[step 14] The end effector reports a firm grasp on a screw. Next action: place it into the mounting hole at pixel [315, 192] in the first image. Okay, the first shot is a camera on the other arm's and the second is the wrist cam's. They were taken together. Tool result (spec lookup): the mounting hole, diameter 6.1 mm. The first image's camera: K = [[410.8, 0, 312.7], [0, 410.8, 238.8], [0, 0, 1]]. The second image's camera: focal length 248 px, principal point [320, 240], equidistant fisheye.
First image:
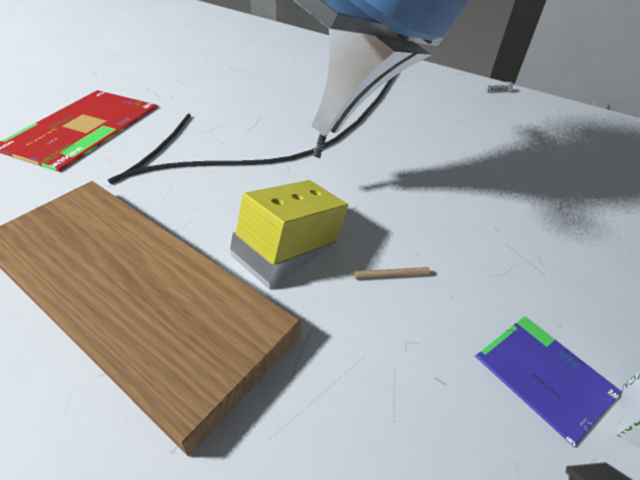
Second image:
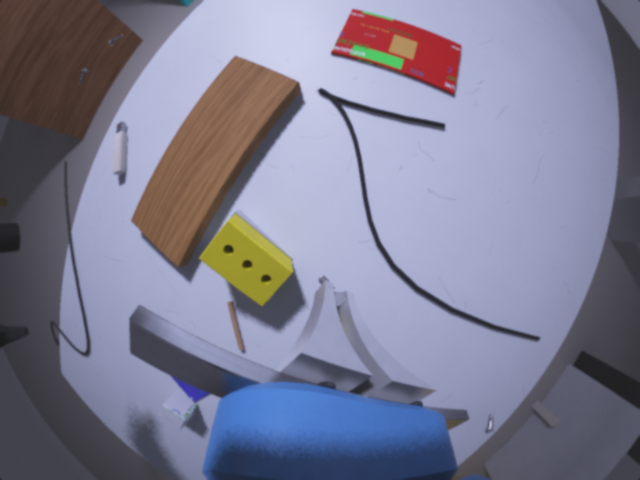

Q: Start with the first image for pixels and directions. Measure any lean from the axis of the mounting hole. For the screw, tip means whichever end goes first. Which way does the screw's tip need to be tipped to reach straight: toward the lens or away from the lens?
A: Away from the lens, by 8°.

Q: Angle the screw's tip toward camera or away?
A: away

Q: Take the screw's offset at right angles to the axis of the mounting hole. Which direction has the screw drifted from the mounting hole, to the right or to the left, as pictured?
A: It has drifted to the left.

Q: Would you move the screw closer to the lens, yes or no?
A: Yes

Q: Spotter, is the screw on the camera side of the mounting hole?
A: No

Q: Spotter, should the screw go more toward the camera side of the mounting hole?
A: Yes
